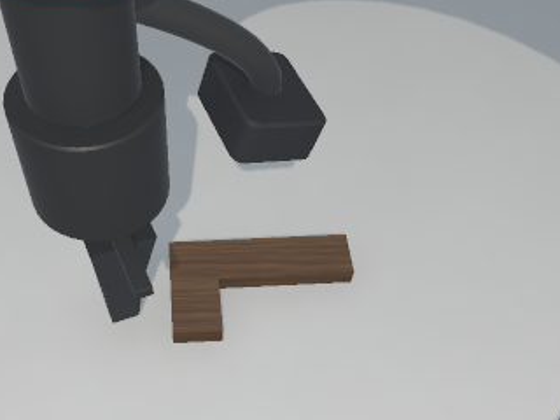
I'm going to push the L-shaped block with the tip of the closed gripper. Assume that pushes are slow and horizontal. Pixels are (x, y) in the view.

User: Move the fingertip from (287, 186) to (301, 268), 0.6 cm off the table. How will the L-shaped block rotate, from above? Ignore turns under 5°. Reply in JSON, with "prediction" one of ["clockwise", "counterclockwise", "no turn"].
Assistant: {"prediction": "clockwise"}
